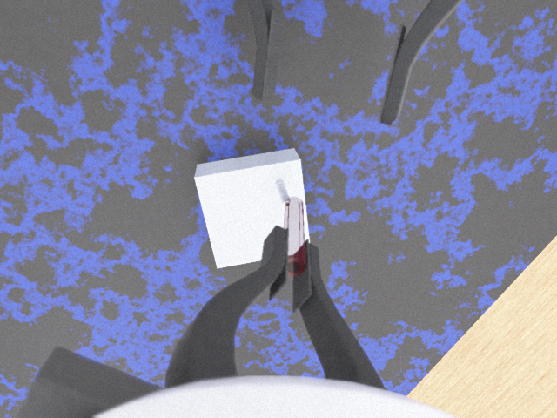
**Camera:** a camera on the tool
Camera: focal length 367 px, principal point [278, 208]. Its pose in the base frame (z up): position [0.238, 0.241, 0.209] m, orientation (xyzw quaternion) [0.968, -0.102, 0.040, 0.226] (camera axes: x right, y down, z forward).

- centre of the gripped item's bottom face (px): [294, 204]
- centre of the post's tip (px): [287, 204]
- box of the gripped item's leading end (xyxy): [284, 196, 303, 212]
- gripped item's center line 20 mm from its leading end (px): [293, 229]
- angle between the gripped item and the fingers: 0°
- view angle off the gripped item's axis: 29°
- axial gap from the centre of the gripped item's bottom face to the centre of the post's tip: 12 mm
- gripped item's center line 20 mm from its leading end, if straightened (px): [302, 225]
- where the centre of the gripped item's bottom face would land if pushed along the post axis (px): [289, 193]
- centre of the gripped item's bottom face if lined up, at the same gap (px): [291, 216]

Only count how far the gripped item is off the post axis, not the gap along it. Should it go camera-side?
No.

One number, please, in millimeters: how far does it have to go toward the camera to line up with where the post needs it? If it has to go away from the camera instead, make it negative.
-5 mm

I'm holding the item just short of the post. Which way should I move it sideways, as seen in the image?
Left.

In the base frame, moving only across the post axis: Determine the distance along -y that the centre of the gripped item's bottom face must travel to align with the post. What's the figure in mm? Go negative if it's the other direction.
5

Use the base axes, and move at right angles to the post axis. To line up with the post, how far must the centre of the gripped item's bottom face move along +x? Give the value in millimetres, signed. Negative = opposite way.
-2

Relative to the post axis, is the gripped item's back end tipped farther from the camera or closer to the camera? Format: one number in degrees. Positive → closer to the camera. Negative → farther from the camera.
-1

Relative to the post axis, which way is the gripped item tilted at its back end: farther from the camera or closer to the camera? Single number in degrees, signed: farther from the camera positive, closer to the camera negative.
1

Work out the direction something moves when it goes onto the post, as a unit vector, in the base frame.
[0.00, 0.00, -1.00]

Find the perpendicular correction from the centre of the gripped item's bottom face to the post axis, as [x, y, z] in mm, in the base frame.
[-2.2, -5.4, 0.0]

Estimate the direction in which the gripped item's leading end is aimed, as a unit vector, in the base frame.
[0.17, 0.05, -0.98]

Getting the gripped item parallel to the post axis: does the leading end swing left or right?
left

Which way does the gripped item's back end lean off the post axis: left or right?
left
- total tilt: 10°
